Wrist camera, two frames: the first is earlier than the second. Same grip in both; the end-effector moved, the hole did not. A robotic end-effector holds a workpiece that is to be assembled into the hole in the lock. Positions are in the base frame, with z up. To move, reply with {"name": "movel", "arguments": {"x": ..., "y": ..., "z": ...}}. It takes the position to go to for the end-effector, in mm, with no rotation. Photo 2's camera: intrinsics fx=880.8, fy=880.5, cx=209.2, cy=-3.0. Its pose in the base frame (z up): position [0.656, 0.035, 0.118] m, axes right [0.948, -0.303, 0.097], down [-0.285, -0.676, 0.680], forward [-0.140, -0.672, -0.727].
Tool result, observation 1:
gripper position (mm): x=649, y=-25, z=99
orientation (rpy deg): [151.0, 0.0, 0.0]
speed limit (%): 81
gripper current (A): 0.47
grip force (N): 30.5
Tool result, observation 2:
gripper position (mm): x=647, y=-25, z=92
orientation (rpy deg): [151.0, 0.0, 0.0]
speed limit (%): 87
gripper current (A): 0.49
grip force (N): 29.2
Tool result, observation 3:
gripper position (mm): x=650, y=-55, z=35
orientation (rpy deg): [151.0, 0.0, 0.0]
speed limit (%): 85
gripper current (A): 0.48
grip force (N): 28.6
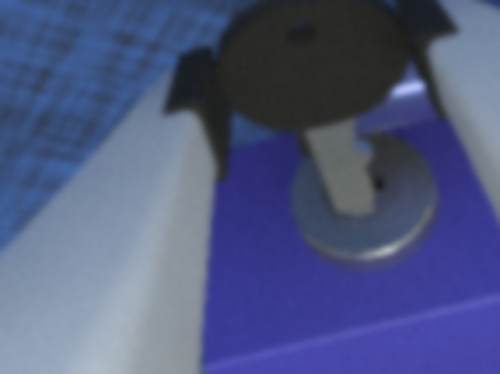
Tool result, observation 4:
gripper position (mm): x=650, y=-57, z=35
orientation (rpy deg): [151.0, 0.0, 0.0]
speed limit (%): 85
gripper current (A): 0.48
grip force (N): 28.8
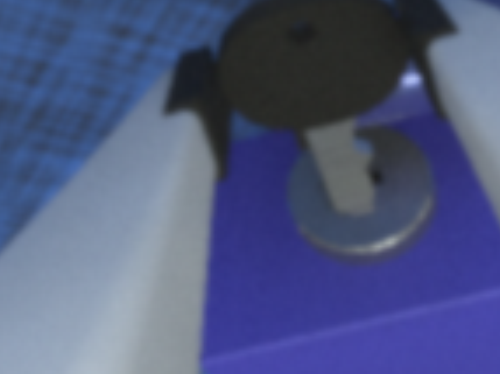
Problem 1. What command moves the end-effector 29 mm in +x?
{"name": "movel", "arguments": {"x": 679, "y": -57, "z": 35}}
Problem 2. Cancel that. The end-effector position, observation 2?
x=647, y=-25, z=92
